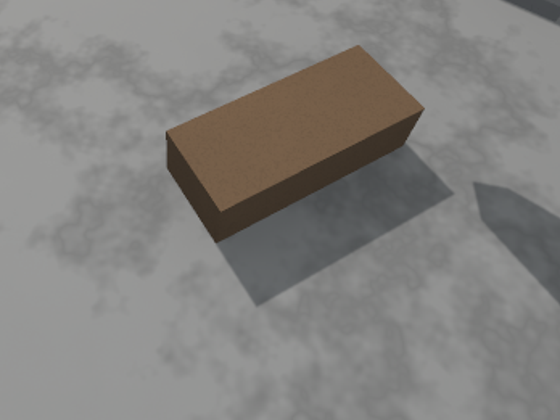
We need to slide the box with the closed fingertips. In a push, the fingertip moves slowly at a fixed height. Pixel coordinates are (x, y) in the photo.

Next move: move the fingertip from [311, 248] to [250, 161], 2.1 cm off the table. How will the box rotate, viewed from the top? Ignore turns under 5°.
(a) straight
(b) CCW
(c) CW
c
